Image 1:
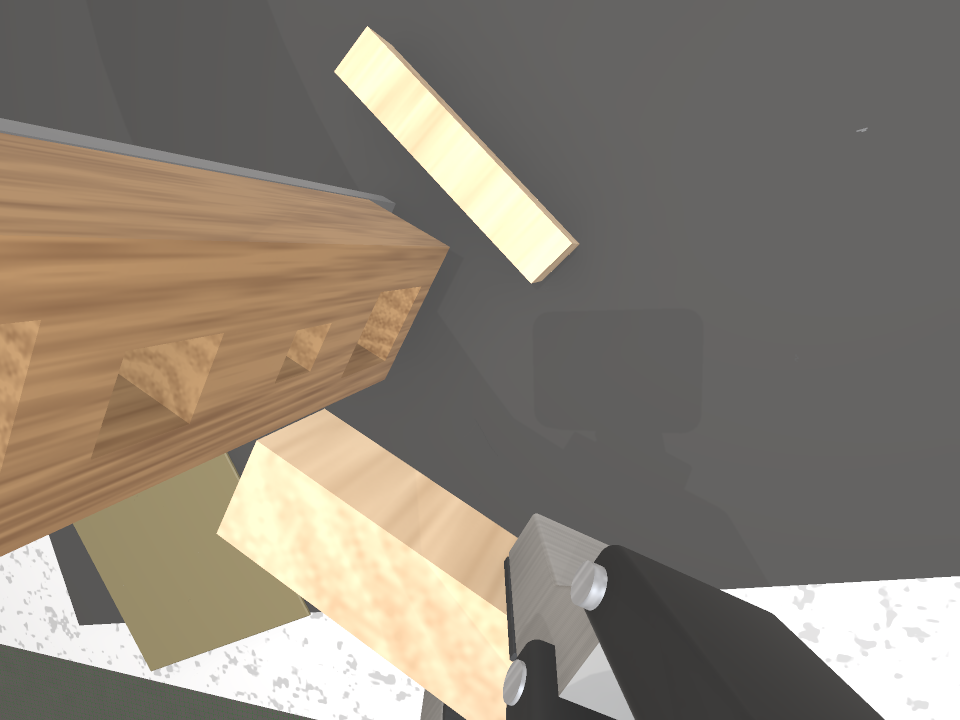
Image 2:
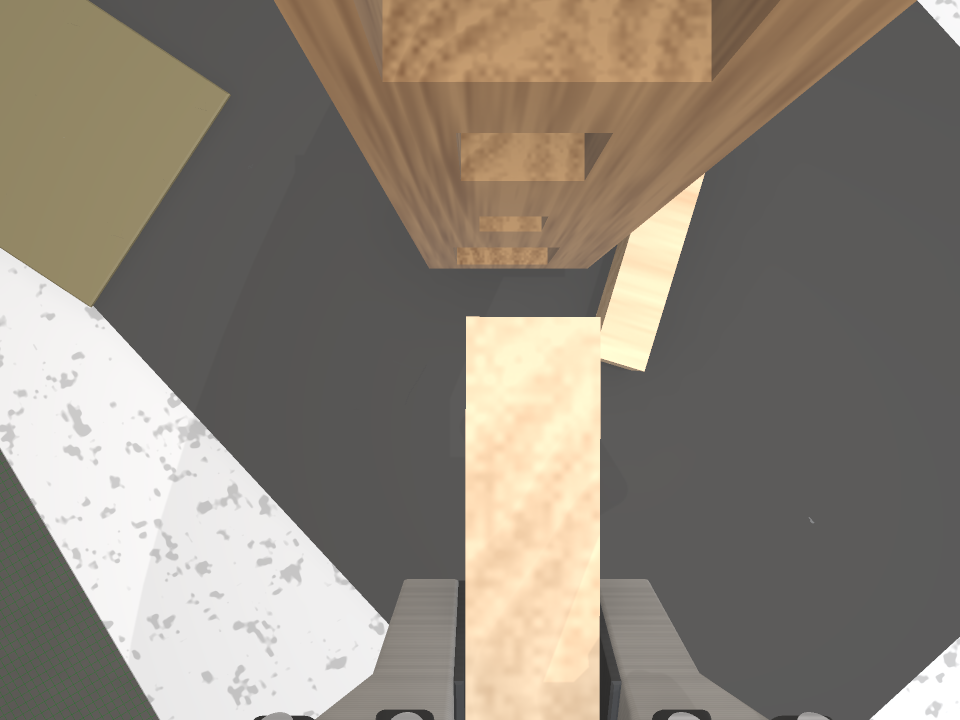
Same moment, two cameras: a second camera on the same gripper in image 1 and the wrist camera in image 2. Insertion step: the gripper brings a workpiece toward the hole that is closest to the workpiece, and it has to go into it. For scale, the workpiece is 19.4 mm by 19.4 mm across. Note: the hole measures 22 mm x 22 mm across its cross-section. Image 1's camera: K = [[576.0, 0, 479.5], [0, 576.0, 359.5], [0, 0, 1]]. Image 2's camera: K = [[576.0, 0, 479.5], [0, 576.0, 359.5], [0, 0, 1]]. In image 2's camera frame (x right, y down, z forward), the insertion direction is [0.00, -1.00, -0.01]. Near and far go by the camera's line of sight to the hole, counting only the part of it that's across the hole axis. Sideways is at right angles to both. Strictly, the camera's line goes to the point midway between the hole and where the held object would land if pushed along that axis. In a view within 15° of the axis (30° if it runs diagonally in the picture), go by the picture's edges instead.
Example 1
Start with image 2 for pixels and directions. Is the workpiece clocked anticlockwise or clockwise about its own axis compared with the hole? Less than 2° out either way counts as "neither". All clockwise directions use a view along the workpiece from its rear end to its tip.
neither
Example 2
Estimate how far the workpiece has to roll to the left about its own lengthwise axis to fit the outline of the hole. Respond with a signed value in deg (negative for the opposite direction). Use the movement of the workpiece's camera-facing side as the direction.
0.0
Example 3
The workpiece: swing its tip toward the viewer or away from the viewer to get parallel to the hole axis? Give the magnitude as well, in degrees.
0.0°
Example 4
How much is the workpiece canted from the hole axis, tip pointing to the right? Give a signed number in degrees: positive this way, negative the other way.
0.1
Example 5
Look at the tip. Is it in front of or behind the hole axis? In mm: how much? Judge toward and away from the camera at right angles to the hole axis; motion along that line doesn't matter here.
0.8 mm behind
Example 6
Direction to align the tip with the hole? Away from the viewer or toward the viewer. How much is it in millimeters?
0.8 mm toward
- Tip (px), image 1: (273, 467)
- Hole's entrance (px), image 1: (161, 392)
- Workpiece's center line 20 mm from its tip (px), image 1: (365, 531)
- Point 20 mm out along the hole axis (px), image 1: (246, 452)
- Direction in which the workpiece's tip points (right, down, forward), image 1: [-0.84, -0.52, 0.16]
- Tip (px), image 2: (527, 320)
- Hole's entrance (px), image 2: (527, 159)
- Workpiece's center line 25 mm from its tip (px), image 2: (527, 476)
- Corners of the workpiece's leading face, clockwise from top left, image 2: (465, 316), (600, 316), (577, 324), (468, 324)
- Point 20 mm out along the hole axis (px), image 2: (527, 286)
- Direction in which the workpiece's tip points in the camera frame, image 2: [0.00, -1.00, -0.01]
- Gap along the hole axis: 25.5 mm
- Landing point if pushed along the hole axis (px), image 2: (527, 161)
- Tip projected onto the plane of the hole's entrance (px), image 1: (165, 391)
